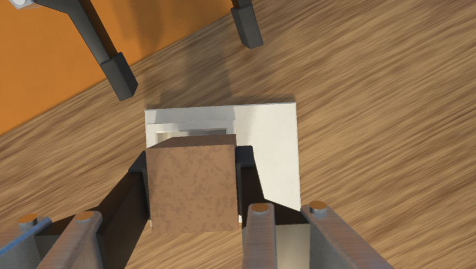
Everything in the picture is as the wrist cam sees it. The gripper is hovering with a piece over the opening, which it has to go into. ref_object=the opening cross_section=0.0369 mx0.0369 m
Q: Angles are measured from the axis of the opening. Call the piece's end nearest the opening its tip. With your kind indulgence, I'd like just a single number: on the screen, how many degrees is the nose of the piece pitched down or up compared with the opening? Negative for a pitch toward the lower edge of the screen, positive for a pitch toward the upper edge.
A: +4°

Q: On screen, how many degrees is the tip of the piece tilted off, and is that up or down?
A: 4°, up

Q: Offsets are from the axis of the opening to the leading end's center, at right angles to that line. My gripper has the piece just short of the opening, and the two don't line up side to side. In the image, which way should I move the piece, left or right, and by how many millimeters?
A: Left, 7.7 mm

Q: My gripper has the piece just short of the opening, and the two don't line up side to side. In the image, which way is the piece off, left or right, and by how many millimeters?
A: Right, 7.7 mm
